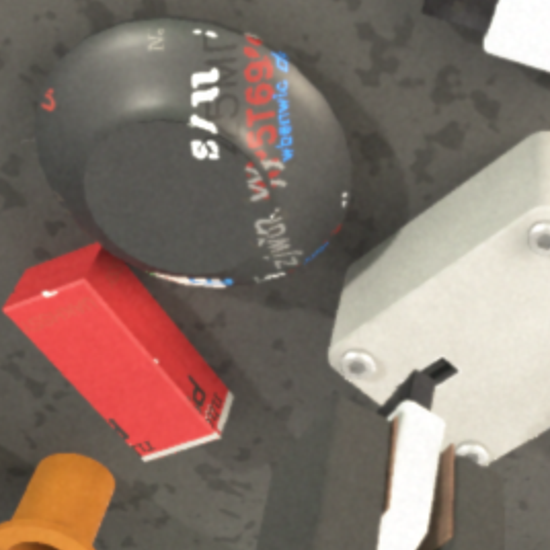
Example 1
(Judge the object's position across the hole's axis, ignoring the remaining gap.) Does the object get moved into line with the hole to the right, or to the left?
right
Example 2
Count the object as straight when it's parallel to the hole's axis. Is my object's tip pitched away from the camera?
Yes.
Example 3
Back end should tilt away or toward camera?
away
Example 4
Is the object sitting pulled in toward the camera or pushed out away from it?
Pulled in toward the camera, 15 mm.
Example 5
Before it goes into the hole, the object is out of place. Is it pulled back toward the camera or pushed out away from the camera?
Pulled back
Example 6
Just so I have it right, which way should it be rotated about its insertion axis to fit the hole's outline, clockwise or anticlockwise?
Clockwise
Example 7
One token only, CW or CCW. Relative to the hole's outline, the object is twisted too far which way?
CCW
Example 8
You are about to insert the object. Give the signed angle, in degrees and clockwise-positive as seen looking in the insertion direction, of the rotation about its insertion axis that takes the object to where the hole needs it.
+13°
